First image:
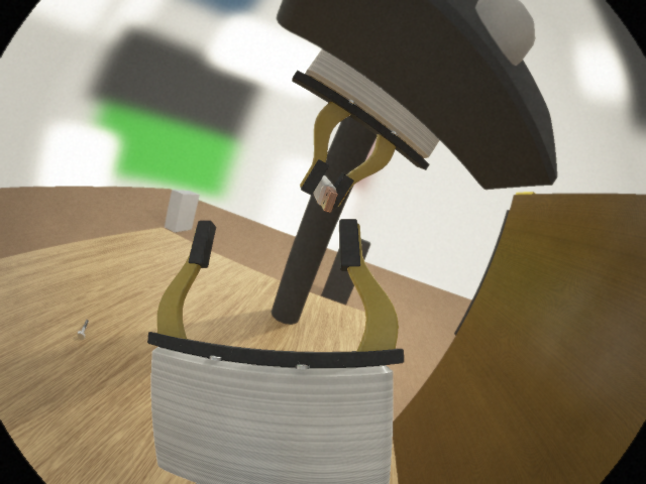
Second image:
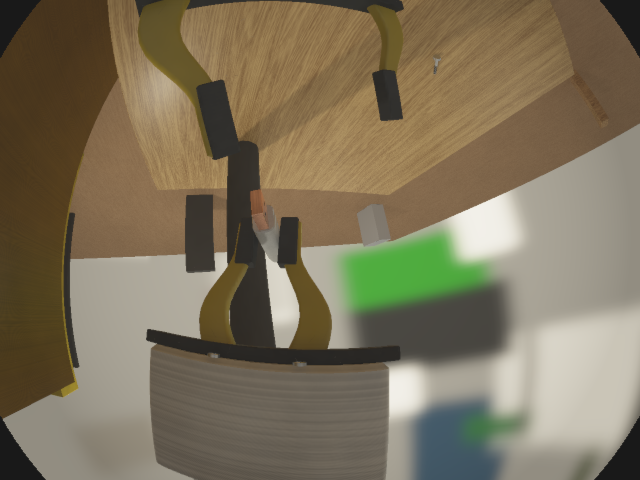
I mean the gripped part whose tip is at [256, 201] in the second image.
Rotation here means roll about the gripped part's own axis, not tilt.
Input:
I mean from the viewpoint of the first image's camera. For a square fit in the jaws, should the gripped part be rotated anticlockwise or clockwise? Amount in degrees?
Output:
Clockwise, 12°

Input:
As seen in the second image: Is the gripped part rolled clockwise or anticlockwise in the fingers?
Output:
Anticlockwise

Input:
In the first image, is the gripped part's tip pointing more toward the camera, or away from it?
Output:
Toward

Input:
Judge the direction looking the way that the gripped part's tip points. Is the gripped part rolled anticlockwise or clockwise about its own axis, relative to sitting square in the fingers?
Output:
Clockwise
